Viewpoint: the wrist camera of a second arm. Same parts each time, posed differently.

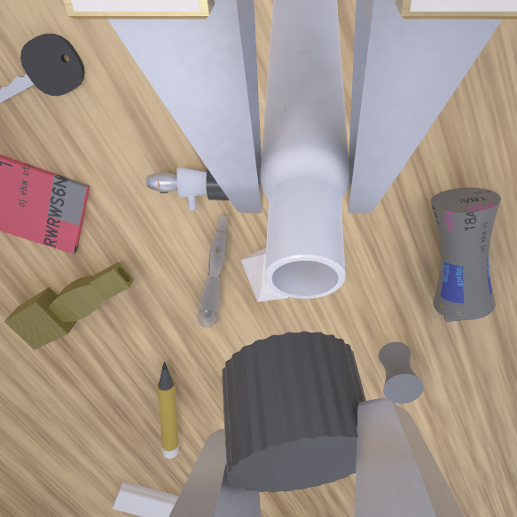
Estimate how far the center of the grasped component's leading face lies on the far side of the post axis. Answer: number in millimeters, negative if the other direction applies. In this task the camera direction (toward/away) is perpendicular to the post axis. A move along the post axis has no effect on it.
1.5
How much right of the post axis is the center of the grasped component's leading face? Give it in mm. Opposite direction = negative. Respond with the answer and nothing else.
-2.4
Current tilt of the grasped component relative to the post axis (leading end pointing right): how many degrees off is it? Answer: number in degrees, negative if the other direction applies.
-9
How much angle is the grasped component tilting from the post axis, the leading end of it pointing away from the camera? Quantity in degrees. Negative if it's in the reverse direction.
6
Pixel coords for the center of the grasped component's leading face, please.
(288, 368)
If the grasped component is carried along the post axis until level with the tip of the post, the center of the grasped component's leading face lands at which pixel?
(290, 283)

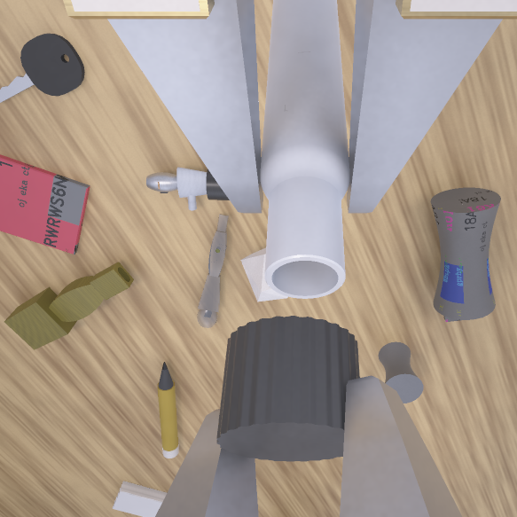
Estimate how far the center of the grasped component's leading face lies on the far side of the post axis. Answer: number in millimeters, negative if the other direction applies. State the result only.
1.3
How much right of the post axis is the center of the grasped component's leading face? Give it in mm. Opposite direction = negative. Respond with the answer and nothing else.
-1.9
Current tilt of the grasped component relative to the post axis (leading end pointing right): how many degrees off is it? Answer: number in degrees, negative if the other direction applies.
0
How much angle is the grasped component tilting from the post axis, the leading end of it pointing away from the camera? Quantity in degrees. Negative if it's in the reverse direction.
1
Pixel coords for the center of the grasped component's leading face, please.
(292, 346)
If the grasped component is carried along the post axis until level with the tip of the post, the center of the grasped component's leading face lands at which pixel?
(293, 283)

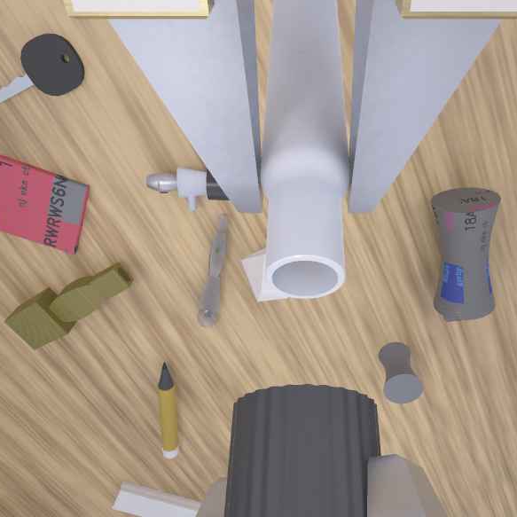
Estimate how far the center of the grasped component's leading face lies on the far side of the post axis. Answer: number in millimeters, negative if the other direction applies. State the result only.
0.0
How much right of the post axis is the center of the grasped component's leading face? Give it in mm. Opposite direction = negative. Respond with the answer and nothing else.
0.0
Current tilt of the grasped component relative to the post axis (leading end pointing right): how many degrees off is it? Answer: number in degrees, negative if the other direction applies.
0
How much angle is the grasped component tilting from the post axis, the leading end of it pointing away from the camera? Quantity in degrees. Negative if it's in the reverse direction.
0
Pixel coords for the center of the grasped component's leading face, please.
(305, 409)
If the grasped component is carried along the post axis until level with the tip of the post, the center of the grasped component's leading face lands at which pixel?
(305, 279)

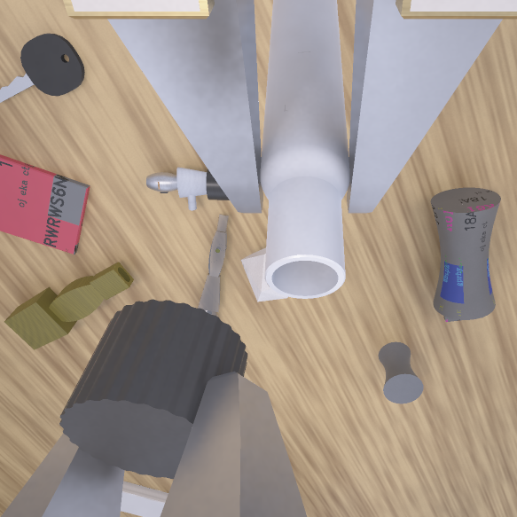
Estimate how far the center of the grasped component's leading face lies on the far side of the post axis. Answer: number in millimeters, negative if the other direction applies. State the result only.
-1.2
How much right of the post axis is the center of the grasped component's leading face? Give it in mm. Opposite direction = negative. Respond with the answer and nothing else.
-18.6
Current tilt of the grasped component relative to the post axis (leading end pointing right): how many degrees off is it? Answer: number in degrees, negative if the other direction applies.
8
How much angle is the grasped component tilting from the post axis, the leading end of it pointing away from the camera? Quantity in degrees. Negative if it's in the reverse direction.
11
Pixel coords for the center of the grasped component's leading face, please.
(179, 346)
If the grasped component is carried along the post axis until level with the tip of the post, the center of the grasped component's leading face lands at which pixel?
(192, 267)

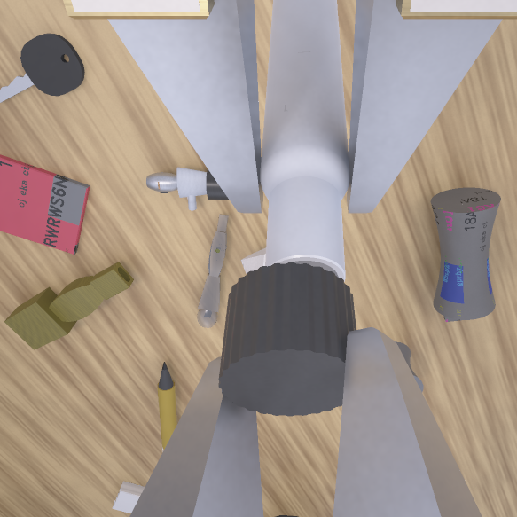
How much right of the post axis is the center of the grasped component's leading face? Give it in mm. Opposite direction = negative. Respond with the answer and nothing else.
-2.3
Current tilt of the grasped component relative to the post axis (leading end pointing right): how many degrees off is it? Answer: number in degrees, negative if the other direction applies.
-1
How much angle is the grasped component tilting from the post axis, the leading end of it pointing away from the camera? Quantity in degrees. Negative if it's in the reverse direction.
7
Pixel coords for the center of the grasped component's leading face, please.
(290, 303)
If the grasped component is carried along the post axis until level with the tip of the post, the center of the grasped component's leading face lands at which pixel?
(291, 279)

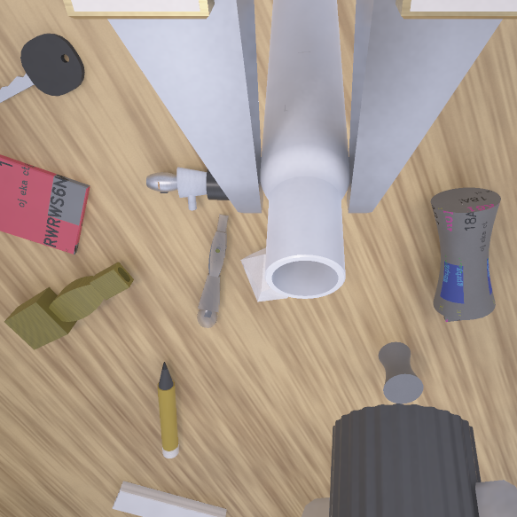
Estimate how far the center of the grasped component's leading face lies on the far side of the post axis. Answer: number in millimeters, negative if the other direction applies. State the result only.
6.0
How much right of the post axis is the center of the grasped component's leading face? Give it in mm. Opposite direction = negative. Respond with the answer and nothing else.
13.7
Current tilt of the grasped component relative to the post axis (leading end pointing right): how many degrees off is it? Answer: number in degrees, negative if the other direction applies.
4
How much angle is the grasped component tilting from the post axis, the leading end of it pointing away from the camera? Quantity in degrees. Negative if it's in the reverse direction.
6
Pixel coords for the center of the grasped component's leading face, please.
(401, 433)
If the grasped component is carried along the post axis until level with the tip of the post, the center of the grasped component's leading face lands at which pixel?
(385, 293)

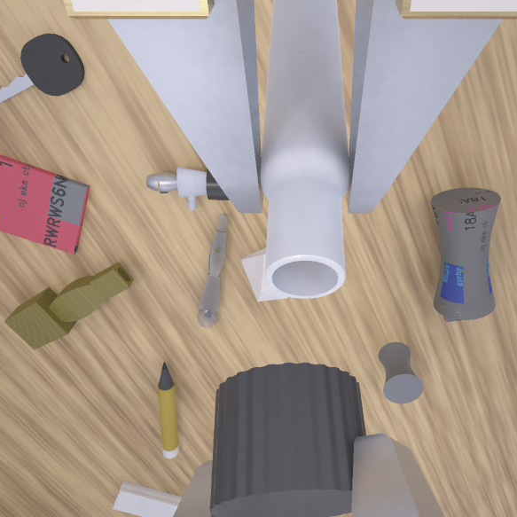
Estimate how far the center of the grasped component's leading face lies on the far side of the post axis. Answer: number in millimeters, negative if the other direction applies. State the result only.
-1.3
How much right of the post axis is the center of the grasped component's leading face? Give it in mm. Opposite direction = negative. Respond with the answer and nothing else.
-2.4
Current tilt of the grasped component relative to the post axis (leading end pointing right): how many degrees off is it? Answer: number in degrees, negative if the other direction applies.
-4
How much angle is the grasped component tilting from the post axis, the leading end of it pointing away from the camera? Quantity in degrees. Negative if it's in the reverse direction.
2
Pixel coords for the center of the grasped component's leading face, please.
(288, 392)
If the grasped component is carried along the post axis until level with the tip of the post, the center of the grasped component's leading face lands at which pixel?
(290, 275)

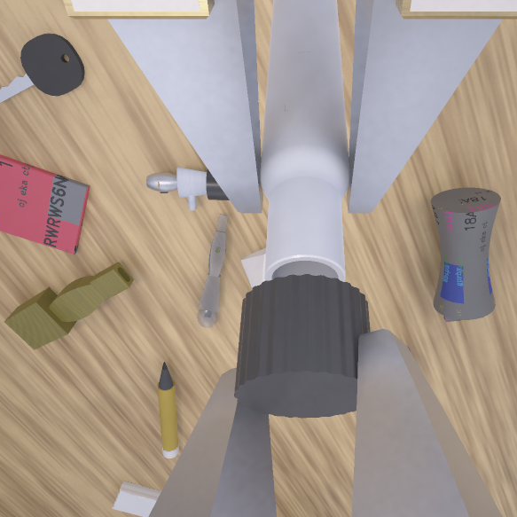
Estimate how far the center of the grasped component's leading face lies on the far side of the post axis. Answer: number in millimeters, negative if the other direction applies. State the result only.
0.0
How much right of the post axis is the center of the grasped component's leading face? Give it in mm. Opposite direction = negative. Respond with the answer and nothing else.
0.0
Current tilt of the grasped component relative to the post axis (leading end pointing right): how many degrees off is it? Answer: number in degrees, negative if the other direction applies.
0
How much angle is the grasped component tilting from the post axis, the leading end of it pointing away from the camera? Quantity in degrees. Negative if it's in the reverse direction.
0
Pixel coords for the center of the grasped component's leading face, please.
(305, 307)
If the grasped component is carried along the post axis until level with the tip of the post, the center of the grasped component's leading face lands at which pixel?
(305, 279)
